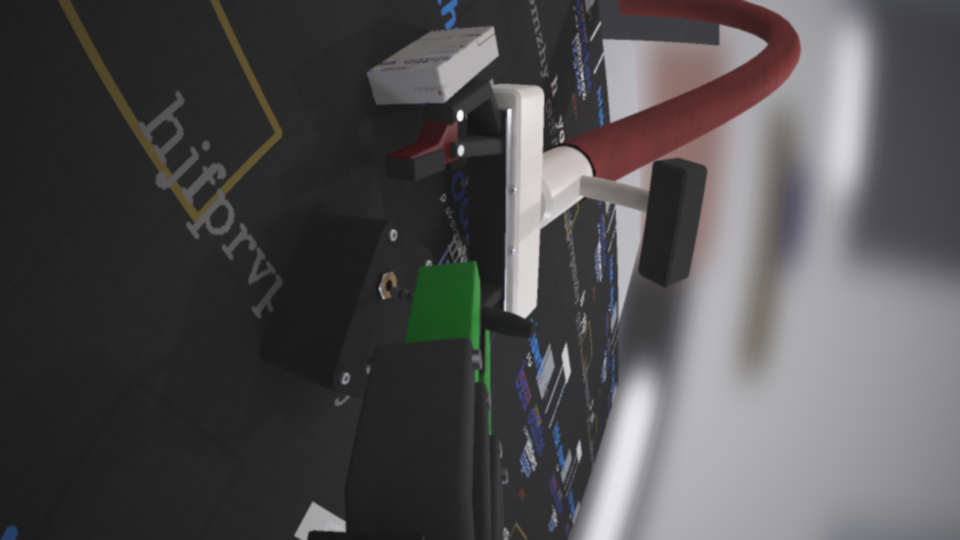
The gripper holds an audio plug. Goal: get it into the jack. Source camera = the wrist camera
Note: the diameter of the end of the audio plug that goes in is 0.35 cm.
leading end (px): (391, 290)
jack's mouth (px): (388, 285)
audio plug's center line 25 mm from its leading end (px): (454, 308)
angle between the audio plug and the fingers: 63 deg
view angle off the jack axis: 56 deg
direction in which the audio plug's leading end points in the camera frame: [-0.88, -0.21, 0.43]
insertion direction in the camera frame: [-0.90, -0.15, 0.41]
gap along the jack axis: 2.5 mm
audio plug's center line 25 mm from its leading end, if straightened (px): (455, 304)
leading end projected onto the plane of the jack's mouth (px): (385, 289)
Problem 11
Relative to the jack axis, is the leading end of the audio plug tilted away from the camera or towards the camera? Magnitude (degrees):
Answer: 1 deg away
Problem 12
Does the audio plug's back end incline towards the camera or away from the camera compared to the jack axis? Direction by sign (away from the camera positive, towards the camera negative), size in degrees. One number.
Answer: -1
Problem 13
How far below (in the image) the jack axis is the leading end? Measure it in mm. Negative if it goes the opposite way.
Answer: 1.6
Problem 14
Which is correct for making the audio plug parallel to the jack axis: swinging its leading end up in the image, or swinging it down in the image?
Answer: down
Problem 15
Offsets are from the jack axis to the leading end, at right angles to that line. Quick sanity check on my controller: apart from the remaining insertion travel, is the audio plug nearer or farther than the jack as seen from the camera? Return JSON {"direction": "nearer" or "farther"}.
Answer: {"direction": "nearer"}
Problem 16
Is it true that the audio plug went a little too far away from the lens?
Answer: No
